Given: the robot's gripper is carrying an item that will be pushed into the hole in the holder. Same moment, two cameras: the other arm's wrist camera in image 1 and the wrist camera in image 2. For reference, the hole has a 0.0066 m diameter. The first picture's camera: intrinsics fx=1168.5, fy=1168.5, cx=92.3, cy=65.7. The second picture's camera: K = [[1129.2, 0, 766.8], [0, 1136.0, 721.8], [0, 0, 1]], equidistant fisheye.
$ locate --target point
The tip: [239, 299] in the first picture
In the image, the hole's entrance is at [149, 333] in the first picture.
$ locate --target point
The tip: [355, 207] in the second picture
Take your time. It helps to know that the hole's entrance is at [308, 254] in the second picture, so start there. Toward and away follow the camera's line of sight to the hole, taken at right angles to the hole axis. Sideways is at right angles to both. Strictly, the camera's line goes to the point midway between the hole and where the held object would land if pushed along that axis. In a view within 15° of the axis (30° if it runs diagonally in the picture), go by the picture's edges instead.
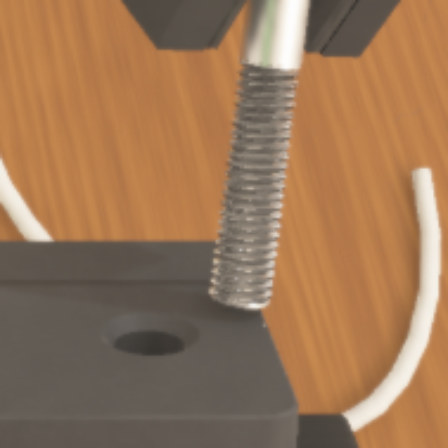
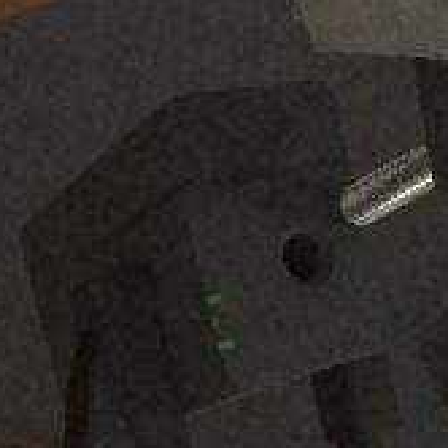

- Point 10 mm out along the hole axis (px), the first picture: [152, 228]
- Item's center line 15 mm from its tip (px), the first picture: [259, 145]
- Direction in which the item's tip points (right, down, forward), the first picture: [-0.11, 0.99, 0.12]
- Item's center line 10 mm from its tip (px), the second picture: [404, 179]
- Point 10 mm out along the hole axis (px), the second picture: [352, 234]
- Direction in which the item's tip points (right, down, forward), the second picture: [-0.86, 0.08, 0.50]
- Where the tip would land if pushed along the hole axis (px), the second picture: [350, 209]
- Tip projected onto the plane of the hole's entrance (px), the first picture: [239, 310]
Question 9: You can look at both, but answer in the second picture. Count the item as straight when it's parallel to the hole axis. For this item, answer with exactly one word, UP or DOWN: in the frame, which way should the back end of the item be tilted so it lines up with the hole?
DOWN
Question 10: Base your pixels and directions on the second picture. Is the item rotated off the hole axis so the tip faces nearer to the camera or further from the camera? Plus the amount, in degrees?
6.6° nearer
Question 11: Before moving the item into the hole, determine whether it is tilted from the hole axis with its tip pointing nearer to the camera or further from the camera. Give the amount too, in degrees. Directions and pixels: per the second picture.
6.6° nearer
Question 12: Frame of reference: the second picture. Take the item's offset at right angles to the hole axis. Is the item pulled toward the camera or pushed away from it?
pushed
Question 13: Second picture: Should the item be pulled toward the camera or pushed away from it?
pulled
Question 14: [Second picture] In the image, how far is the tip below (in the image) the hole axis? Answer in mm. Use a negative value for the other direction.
-3.2
